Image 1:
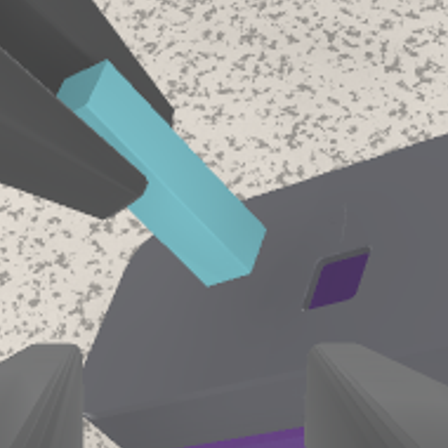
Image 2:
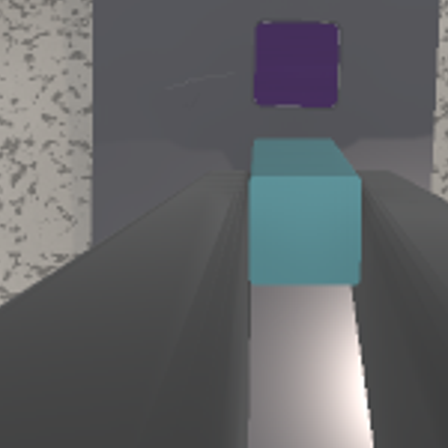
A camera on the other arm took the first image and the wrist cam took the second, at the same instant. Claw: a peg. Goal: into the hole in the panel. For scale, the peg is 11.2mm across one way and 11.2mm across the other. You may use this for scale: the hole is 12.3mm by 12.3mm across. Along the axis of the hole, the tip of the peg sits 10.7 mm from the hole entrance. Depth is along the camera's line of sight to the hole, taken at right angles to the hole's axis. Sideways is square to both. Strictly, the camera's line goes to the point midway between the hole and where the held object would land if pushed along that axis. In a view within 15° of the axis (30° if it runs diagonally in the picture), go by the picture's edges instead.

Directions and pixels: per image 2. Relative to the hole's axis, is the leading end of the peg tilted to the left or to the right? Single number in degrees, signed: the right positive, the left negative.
0

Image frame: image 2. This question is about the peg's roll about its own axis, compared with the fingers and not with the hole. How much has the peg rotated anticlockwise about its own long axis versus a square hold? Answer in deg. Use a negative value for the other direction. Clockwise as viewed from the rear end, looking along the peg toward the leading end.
0

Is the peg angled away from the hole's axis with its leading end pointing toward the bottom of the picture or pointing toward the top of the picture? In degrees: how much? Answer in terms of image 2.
0°

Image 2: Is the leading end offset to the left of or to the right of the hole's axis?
left

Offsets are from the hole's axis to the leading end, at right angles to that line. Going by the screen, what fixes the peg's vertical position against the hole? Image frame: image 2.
Bring it higher
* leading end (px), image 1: (236, 257)
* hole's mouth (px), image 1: (335, 277)
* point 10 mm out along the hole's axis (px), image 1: (302, 242)
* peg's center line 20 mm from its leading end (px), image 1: (167, 187)
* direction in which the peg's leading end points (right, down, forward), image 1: [0.64, 0.57, 0.51]
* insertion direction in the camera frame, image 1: [0.64, 0.57, 0.52]
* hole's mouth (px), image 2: (297, 65)
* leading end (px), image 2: (293, 178)
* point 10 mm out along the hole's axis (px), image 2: (299, 66)
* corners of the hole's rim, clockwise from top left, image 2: (255, 21), (340, 23), (337, 108), (253, 106)
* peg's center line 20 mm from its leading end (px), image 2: (297, 198)
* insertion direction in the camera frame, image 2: [-0.01, -0.15, 0.99]
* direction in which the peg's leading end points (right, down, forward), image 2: [0.00, -0.15, 0.99]
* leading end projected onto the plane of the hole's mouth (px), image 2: (291, 170)
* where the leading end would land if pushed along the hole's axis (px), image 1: (270, 292)

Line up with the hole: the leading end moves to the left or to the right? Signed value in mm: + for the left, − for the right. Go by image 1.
-10

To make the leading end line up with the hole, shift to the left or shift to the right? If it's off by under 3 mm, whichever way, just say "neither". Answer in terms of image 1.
right
